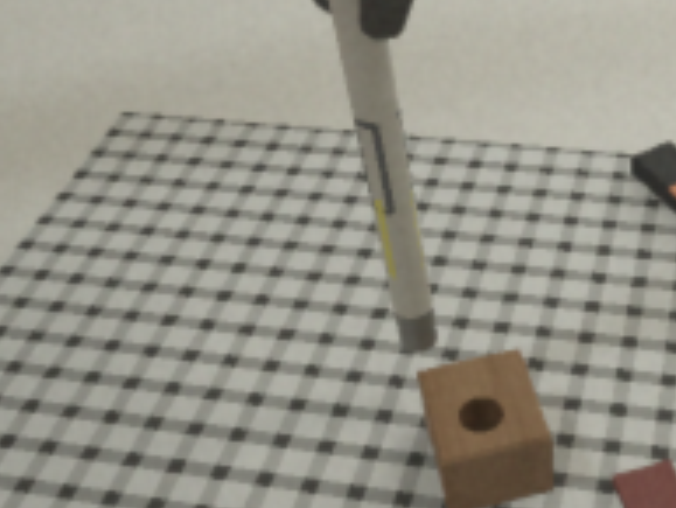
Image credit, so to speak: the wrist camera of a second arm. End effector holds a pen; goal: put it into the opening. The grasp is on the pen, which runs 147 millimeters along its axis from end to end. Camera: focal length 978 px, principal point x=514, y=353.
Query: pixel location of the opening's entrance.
x=481, y=414
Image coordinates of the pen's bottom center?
x=419, y=341
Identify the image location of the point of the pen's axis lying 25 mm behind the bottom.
x=407, y=276
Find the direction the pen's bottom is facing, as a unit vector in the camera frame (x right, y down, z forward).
[0.06, 0.68, 0.74]
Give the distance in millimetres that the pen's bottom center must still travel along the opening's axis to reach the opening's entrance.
0.2 mm
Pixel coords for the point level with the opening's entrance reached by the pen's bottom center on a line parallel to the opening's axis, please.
x=419, y=341
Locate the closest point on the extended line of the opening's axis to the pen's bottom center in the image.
x=480, y=414
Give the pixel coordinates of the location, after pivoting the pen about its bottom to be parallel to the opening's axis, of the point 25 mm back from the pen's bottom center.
x=408, y=277
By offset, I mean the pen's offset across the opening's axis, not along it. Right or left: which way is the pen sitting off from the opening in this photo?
left
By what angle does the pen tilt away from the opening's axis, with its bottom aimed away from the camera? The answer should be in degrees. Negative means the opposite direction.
-1
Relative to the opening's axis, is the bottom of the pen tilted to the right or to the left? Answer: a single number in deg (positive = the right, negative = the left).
1
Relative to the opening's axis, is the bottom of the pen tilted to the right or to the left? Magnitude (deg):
1 degree right
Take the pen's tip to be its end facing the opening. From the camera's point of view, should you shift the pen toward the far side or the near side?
The near side
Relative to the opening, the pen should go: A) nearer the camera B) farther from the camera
A
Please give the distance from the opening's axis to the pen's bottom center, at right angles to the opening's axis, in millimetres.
32.4
